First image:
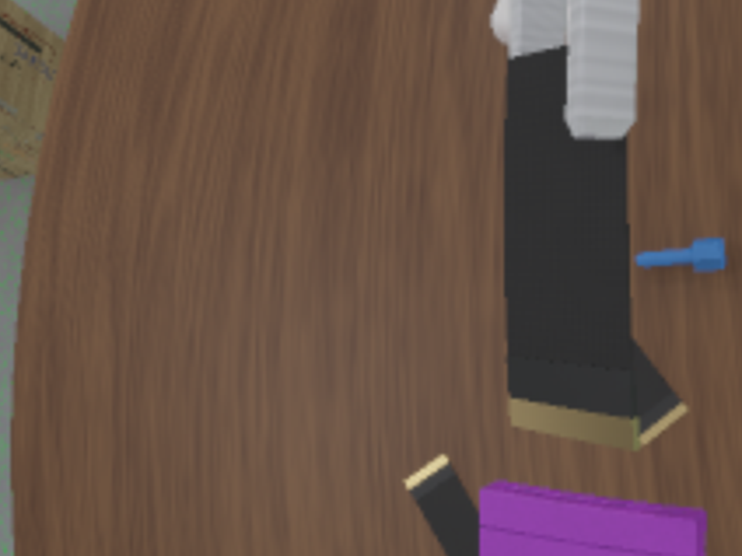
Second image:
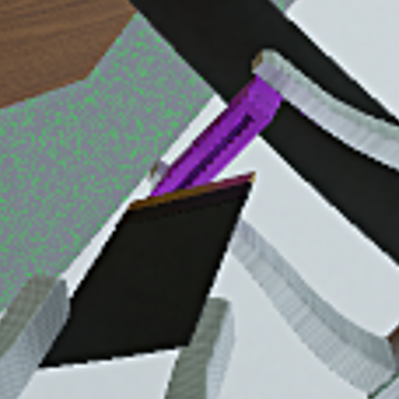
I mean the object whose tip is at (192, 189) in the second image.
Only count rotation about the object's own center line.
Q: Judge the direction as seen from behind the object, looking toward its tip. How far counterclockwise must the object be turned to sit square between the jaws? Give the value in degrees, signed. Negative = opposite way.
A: -20

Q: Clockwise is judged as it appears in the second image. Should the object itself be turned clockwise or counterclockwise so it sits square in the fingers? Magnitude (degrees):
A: clockwise, 20°

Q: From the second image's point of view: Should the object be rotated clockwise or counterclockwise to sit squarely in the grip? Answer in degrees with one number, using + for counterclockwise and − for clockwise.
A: -20
